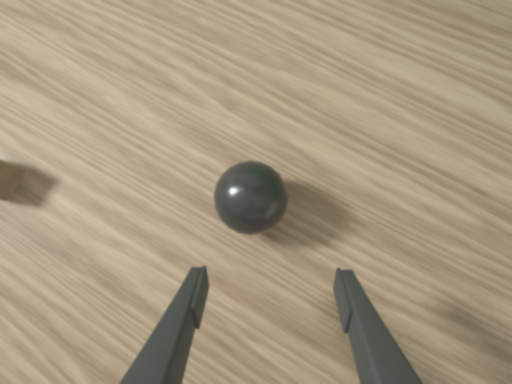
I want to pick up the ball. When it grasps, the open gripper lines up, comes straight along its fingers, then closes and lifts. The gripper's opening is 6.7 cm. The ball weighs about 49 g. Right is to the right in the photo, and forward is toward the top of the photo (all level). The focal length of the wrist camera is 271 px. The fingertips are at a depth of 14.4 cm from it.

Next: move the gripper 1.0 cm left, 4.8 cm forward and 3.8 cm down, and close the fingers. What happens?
It's held firmly, and lifts cleanly.
